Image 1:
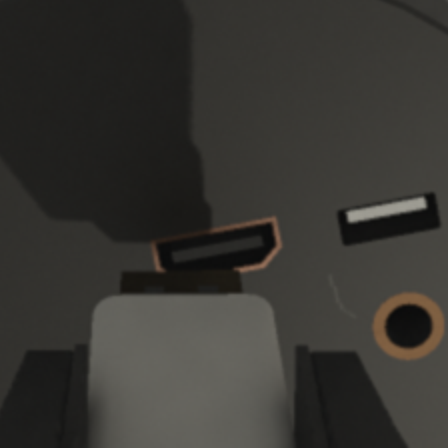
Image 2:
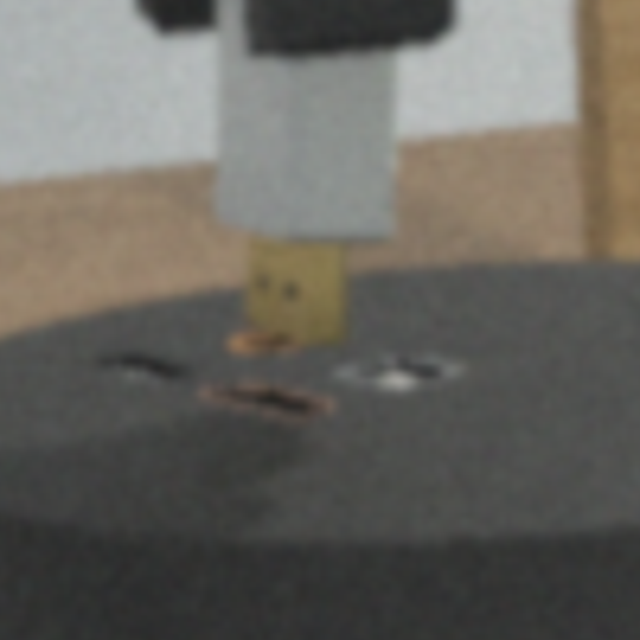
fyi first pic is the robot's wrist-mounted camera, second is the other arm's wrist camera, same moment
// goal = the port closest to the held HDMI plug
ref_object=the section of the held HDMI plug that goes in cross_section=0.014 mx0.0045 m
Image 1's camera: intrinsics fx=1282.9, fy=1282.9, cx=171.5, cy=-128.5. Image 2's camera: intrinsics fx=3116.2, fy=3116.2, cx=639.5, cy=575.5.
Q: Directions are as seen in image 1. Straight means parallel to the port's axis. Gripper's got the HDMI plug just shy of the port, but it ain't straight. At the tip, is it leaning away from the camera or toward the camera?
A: Toward

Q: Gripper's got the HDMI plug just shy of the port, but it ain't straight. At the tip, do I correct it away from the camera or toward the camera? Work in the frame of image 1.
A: Away

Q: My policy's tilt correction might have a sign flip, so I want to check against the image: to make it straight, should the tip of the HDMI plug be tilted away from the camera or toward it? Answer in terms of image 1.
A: The tip should be tilted away from the camera.

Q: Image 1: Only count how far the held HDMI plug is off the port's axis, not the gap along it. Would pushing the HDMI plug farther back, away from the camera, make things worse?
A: Yes

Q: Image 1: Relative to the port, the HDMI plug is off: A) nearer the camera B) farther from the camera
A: B

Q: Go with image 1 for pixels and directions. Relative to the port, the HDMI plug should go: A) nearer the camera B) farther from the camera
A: A

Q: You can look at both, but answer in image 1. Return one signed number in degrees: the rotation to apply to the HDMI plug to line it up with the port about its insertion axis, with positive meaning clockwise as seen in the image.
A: -12

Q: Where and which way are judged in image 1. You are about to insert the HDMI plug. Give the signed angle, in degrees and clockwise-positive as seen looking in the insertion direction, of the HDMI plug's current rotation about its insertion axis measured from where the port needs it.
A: +12°

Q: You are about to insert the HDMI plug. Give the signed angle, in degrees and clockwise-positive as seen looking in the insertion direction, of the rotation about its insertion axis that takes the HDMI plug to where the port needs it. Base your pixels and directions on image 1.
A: -12°

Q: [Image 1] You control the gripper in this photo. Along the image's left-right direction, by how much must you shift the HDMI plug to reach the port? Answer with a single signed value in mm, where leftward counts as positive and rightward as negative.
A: -4.7 mm

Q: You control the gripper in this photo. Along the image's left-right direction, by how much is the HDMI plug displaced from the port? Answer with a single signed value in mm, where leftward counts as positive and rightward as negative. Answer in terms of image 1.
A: +4.7 mm
